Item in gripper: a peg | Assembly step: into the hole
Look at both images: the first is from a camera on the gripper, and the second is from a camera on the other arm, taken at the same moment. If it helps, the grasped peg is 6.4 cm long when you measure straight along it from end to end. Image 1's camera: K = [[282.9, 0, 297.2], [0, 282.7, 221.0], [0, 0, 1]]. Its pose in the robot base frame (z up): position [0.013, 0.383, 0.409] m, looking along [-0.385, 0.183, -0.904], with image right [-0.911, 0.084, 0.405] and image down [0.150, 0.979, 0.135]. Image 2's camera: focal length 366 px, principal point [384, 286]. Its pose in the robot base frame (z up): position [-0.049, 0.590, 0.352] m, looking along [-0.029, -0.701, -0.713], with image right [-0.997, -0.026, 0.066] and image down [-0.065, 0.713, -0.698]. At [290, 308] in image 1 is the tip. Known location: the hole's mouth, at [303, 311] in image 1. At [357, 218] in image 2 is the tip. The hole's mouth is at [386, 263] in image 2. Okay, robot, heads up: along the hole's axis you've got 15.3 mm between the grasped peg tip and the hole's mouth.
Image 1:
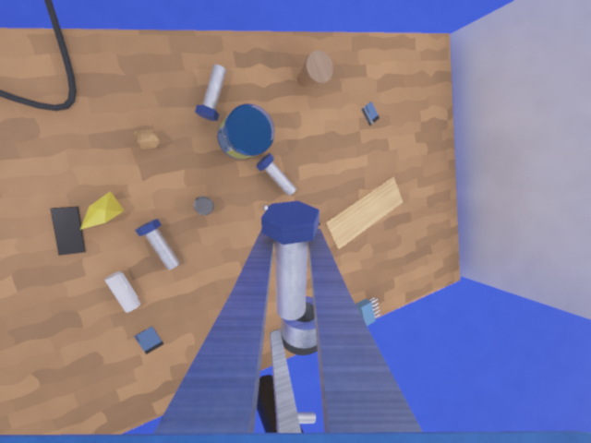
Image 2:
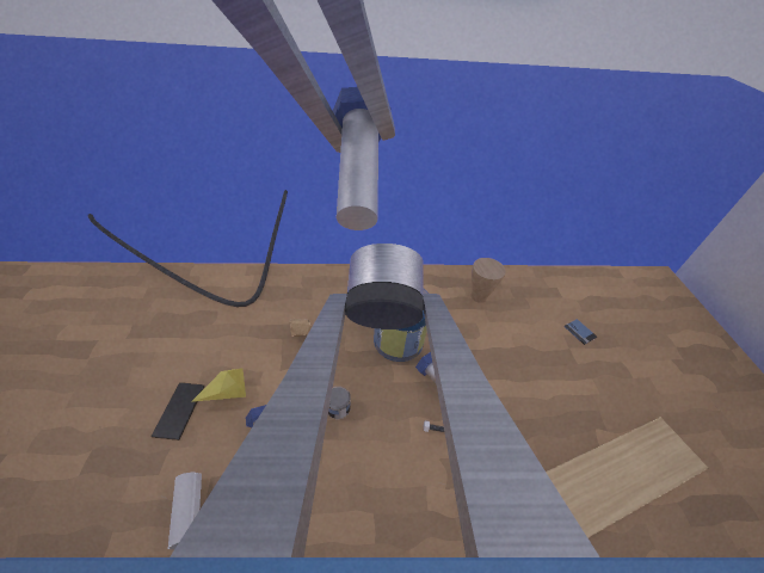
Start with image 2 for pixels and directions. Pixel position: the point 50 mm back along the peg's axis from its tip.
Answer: [360, 131]
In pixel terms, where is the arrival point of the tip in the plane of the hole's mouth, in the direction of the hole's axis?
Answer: [353, 250]
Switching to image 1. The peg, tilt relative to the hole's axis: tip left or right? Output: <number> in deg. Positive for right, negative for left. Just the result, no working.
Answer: 1.9
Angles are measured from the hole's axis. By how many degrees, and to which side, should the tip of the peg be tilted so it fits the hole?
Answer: 1.9° to the left
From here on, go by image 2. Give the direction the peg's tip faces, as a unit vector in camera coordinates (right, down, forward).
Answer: [0.00, 0.91, -0.42]
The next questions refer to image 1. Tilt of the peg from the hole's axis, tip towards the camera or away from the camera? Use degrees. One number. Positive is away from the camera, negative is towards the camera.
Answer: 2.0
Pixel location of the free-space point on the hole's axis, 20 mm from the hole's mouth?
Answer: [305, 288]
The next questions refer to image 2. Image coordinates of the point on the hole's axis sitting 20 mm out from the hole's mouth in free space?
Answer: [388, 223]
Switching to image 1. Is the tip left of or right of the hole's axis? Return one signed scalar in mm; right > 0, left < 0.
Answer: -8
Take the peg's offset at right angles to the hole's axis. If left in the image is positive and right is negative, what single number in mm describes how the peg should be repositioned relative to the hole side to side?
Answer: -8 mm
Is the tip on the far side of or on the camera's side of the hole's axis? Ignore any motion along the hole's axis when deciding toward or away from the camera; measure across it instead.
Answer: Camera's side
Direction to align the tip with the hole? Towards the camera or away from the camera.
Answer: Away
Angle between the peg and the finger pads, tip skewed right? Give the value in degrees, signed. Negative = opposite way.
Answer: 0.4
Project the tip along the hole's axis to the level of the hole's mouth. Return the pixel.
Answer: [290, 327]
